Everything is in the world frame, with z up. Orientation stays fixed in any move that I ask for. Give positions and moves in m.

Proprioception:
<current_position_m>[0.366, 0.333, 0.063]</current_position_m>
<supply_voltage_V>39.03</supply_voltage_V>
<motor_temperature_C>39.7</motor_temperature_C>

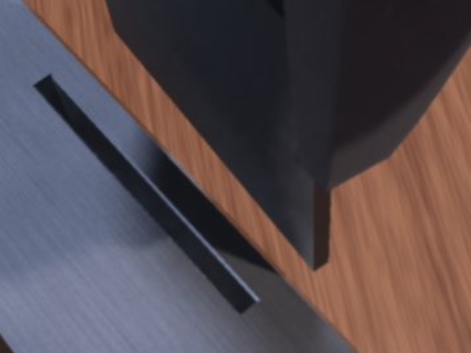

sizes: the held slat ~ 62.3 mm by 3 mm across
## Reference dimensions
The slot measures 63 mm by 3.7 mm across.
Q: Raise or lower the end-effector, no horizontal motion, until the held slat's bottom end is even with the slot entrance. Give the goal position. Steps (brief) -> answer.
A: Now at [0.366, 0.333, 0.063]
Move by [0.000, 0.000, -0.006]
x: 0.366 + 0.000 = 0.366
y: 0.333 + 0.000 = 0.333
z: 0.063 - 0.006 = 0.057
Answer: [0.366, 0.333, 0.057]
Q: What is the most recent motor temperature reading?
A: 39.7 C
